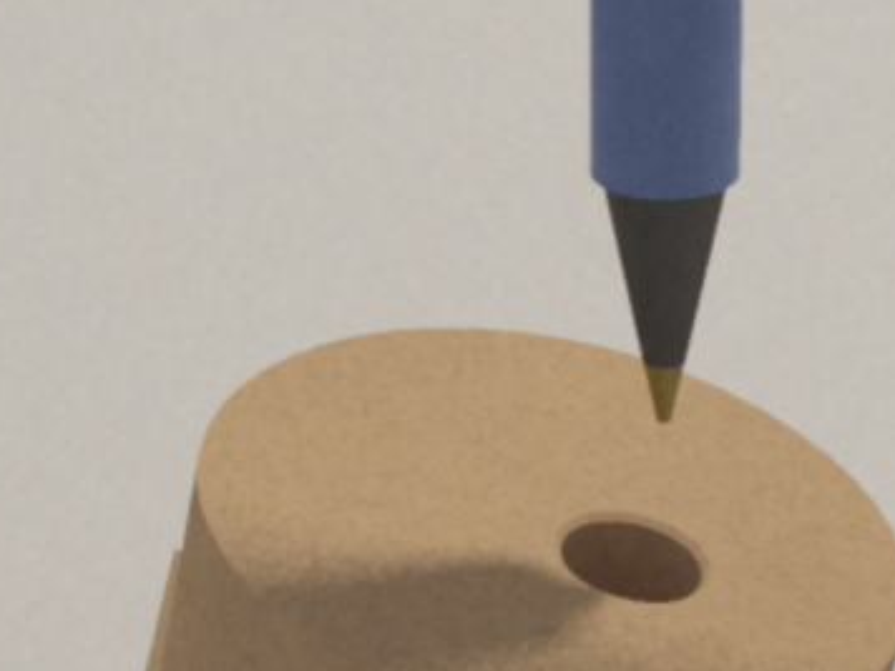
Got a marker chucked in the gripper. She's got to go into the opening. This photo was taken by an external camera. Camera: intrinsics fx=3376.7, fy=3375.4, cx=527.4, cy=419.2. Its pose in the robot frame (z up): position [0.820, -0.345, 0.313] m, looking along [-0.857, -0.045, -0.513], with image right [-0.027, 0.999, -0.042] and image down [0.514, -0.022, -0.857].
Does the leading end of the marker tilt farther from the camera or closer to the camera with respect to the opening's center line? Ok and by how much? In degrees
Closer, 5 degrees

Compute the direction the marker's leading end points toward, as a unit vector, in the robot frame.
[0.11, -0.03, -0.99]

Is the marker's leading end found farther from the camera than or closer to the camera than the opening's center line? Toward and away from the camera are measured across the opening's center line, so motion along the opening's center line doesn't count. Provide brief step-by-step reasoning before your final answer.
Leading end at (663, 420), opening at (632, 556)
Gap along the axis ≈ 16.2 mm
Pushed straight in, it lands at (624, 572)
Its miss has a component of 18.0 px closer to the camera
Scale that way ≈ 6.02 px/mm
Offset = 18.0 / 6.02 = 3.0 mm
So: Closer

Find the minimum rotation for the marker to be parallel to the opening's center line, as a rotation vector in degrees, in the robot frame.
[-12, 6, -1]

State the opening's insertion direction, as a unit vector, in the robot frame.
[0.00, -0.24, -0.97]

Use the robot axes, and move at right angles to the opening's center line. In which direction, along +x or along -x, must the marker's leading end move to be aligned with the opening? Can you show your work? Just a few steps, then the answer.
Move right ≈ 0.4 mm, along [0.14, 0.96, -0.23]
Move farther from the camera ≈ 3.0 mm, along [-0.99, 0.13, -0.03]
x: 0.4 × 0.14 + 3.0 × -0.99 = -2.9 mm
So: -x
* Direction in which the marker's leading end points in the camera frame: [0.01, 0.91, 0.42]
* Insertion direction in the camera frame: [-0.20, 0.84, 0.51]
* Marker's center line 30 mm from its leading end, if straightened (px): (742, 114)
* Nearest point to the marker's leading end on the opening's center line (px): (672, 404)
